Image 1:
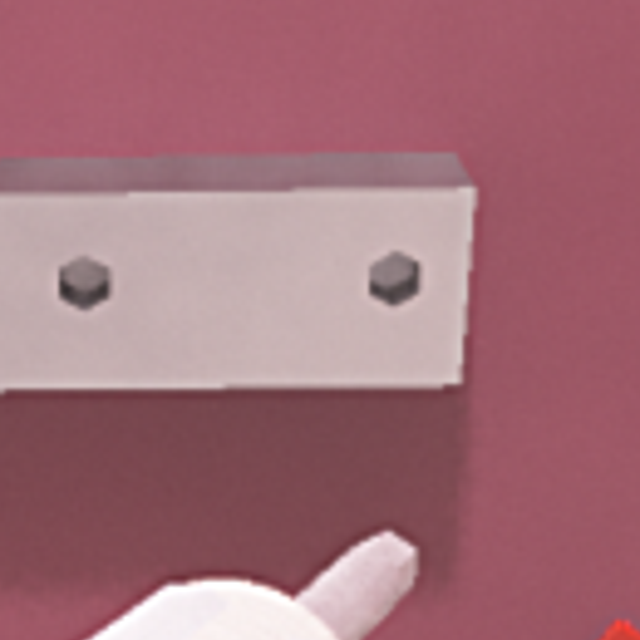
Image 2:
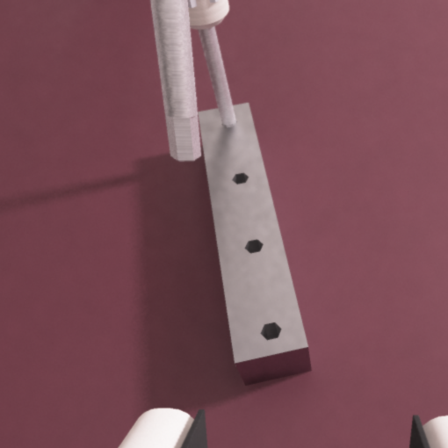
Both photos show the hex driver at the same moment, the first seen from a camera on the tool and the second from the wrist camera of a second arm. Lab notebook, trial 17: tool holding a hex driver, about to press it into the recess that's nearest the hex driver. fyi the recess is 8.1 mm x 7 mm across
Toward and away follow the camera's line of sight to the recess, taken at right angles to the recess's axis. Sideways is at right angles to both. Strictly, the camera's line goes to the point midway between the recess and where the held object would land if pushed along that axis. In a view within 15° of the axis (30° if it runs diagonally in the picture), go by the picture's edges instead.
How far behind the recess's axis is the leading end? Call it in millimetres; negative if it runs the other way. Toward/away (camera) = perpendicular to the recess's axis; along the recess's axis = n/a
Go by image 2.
9.6
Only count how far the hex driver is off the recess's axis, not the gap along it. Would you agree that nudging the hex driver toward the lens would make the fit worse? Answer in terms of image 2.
No
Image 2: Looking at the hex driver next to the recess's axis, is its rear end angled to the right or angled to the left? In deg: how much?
Right, 13 deg
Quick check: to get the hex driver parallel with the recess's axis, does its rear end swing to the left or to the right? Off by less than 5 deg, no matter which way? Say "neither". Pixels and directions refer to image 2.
Left
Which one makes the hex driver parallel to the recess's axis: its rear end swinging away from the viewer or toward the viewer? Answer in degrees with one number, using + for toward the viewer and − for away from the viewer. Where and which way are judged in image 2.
18
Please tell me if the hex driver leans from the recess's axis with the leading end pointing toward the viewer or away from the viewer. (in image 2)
Toward
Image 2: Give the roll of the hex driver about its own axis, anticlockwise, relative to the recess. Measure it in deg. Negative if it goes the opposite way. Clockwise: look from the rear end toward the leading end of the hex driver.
0
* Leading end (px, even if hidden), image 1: [387, 563]
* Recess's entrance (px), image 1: [395, 279]
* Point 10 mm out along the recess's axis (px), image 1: [403, 301]
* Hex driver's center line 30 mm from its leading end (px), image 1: [320, 628]
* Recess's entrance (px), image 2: [271, 331]
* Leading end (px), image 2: [186, 157]
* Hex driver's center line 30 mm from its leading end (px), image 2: [169, 7]
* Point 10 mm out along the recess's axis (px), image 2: [267, 317]
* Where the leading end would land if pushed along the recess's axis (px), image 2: [243, 317]
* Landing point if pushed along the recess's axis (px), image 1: [328, 345]
